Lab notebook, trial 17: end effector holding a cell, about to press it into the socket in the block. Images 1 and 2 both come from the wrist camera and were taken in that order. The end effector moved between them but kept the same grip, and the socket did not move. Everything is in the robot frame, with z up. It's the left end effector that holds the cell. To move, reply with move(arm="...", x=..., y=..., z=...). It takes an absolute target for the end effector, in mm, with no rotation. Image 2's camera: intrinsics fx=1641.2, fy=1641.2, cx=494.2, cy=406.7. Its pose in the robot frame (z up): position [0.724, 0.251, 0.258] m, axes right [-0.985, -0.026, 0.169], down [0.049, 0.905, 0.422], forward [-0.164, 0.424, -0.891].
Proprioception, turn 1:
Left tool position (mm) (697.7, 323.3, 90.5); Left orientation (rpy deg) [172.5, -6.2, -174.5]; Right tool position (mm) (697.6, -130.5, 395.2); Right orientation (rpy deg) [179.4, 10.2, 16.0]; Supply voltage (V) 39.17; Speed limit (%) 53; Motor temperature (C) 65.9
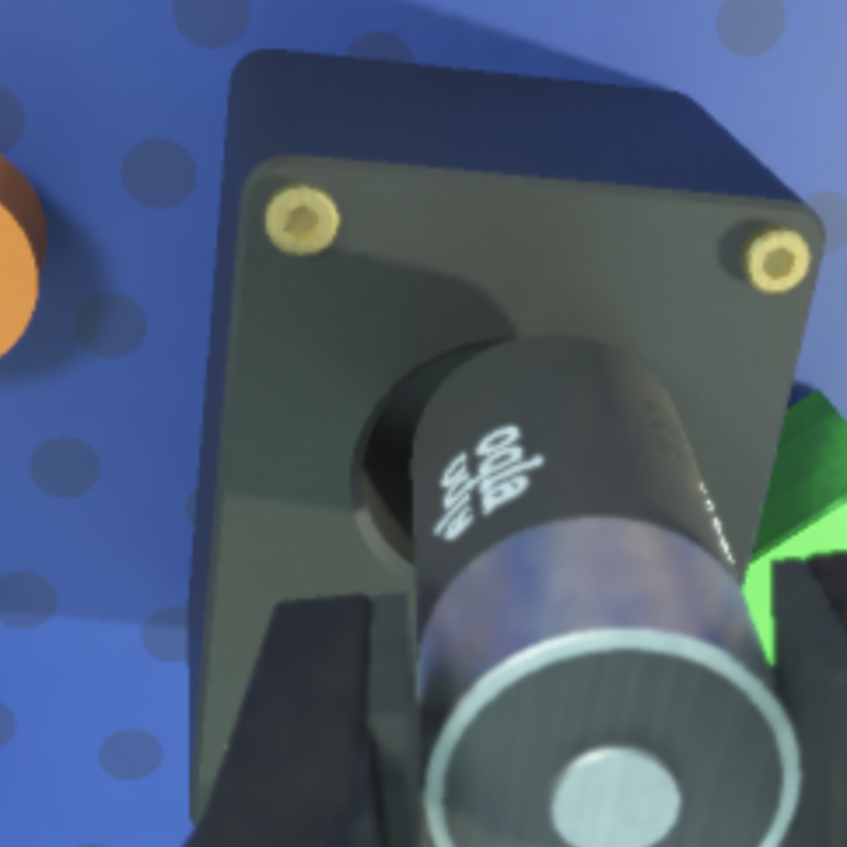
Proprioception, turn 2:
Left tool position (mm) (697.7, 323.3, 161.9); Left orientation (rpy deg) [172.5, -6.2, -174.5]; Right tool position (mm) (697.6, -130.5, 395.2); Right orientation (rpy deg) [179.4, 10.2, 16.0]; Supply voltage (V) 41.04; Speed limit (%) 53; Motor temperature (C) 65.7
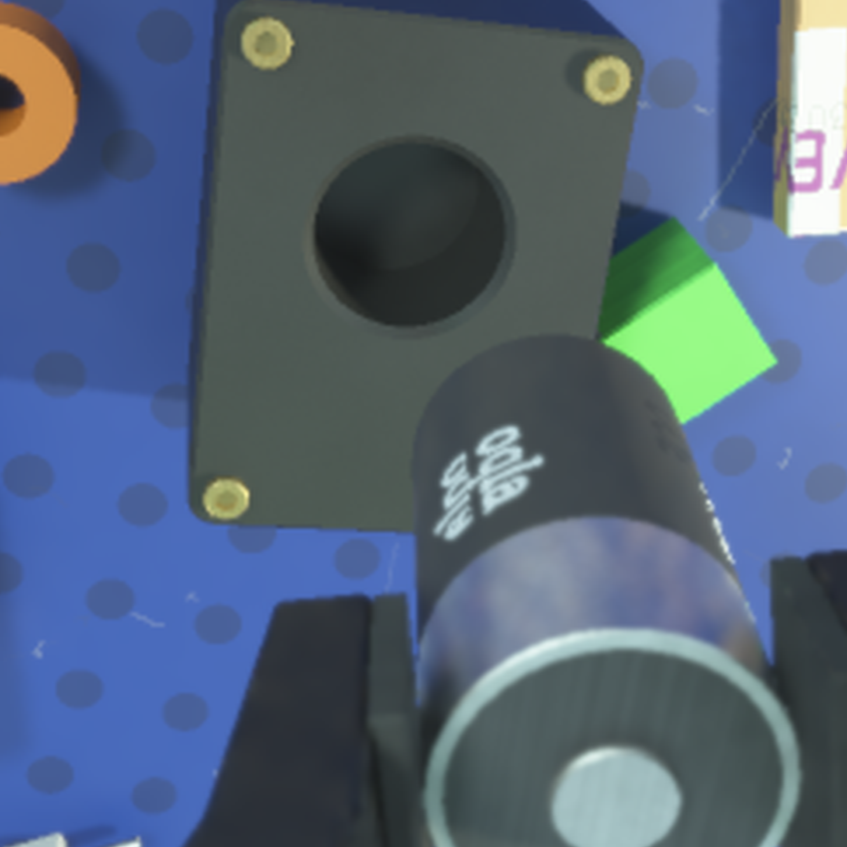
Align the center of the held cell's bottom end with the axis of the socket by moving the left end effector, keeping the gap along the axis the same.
move(arm="left", x=701.1, y=328.8, z=161.9)

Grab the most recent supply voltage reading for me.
41.04 V
